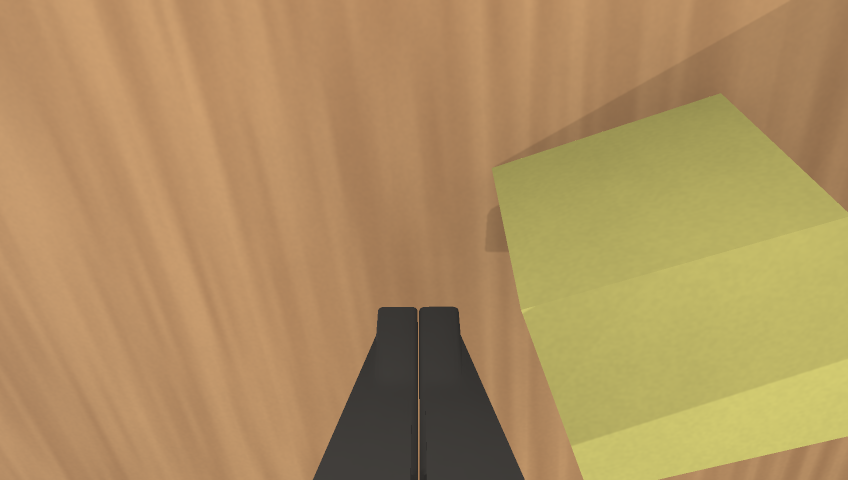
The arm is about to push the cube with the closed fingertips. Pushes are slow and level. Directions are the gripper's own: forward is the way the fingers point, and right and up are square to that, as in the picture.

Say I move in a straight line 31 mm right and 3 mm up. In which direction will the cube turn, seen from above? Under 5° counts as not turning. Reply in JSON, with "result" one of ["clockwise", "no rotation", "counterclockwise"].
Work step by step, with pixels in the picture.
The push goes from (418, 325) to (614, 312).
In the picture, it goes mostly right.
The center of mass is at (656, 288). Projected to the push's height, it's at (643, 262).
The push's line passes below the center of mass.
Pushing right, below the center of mass, turns it counterclockwise.
Answer: {"result": "counterclockwise"}

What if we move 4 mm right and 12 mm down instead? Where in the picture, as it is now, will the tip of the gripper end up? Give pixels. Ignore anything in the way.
(439, 379)
